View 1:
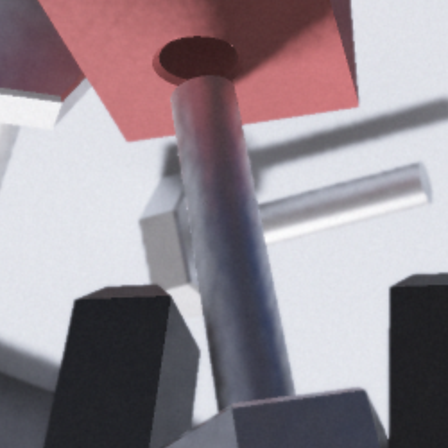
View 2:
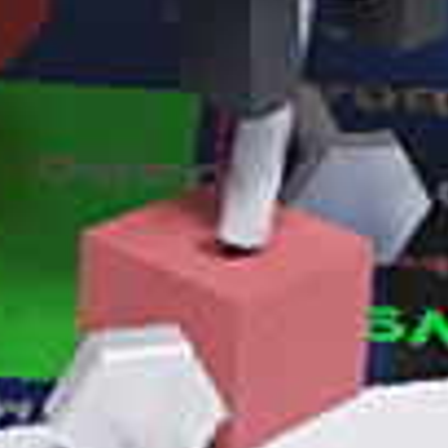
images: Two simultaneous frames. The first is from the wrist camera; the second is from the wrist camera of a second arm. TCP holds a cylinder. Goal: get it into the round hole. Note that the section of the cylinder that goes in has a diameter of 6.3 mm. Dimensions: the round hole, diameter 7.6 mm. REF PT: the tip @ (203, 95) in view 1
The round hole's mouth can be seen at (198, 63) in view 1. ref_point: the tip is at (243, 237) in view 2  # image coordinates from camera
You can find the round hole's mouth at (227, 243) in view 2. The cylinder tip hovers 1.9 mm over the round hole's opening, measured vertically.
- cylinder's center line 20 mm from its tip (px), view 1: (235, 279)
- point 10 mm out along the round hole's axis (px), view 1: (195, 151)
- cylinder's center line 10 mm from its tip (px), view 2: (258, 159)
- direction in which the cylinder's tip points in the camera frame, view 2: [-0.18, 0.97, 0.14]
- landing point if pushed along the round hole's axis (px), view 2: (242, 251)
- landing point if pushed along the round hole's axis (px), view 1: (203, 79)
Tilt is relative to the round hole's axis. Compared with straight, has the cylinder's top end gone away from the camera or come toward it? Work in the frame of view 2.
Away
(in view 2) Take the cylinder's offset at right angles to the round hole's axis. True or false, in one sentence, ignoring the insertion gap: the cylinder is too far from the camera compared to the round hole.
False, it is not too far from the camera.
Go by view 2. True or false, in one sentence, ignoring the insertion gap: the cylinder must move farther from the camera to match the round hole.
True, it must move farther from the camera.
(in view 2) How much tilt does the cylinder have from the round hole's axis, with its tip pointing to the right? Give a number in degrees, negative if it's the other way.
-7
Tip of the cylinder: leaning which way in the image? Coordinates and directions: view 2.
Left
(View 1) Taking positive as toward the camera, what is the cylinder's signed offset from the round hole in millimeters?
-2.8 mm
